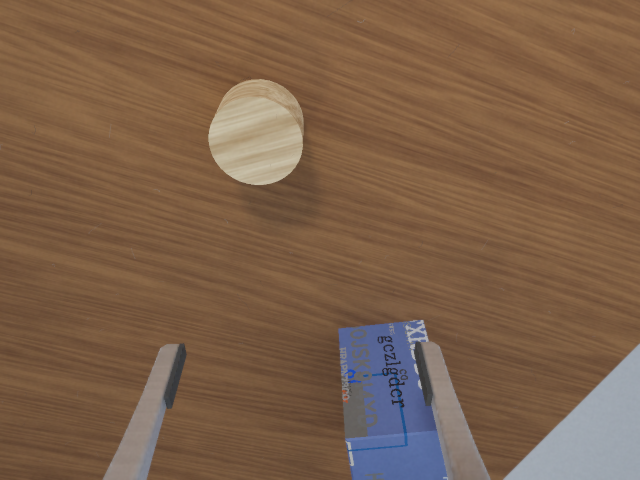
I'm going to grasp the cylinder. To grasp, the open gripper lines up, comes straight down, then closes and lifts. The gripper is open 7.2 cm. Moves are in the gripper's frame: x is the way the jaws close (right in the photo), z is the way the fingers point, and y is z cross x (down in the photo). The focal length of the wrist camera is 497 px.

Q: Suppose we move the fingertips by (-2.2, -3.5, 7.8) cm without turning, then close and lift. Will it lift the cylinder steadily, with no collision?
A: Yes.
